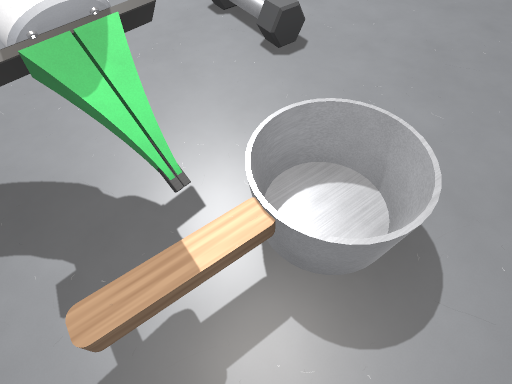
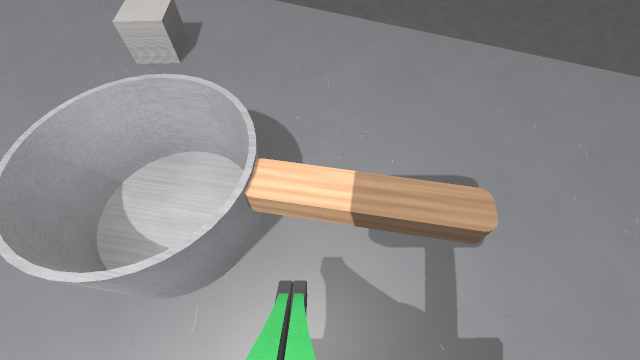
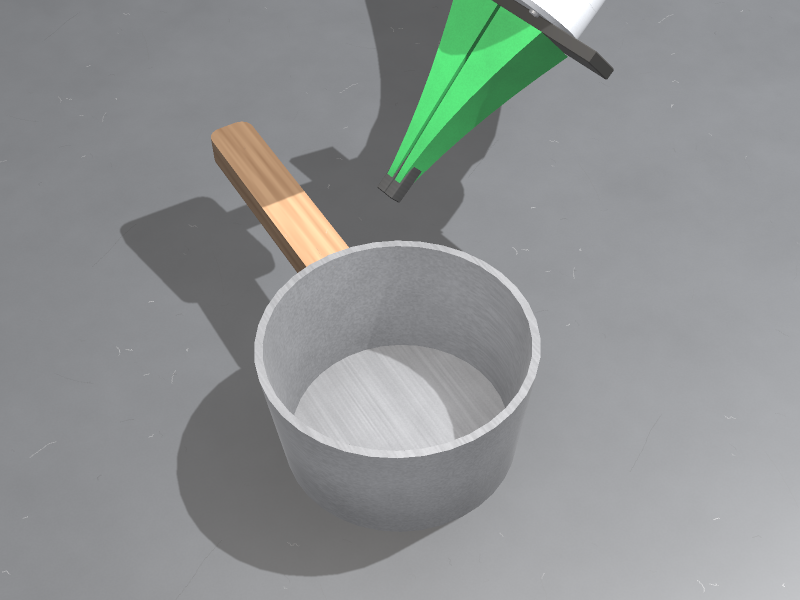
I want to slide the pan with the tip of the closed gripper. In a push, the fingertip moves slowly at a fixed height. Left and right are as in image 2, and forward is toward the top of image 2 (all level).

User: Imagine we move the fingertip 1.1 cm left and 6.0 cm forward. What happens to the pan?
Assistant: It slides, and turns counterclockwise by about 15° (seen from above).

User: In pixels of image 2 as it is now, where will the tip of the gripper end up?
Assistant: [278, 165]

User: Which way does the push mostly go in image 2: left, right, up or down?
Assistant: up
